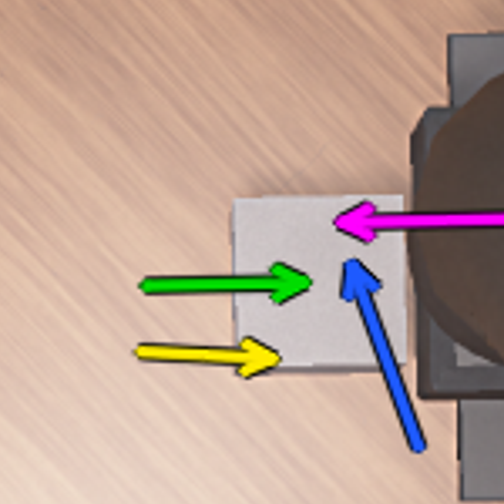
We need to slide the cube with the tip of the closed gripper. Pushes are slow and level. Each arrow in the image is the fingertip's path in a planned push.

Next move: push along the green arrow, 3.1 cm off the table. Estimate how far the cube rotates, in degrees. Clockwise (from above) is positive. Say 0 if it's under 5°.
0

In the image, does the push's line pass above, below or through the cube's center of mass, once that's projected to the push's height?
Through it

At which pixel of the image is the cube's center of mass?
(316, 287)

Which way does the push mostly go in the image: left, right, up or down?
right

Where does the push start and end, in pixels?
From (146, 285) to (303, 282)
